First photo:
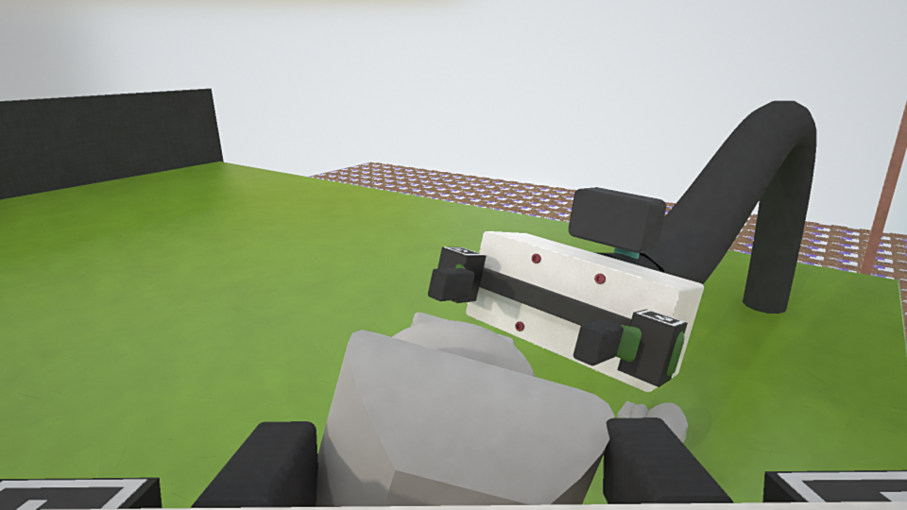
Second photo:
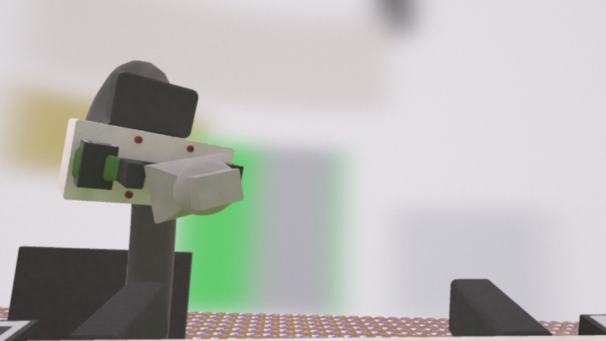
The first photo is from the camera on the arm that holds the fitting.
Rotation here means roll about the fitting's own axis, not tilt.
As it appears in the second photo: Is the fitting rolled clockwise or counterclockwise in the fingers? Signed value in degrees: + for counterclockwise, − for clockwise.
17.6
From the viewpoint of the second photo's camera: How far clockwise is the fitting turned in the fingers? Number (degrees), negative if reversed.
-17.6
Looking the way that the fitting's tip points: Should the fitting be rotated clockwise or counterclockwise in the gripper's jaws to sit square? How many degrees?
17.6 degrees counterclockwise
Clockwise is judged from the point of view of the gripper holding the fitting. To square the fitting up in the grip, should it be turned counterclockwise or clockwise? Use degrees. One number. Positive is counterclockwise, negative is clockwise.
17.6
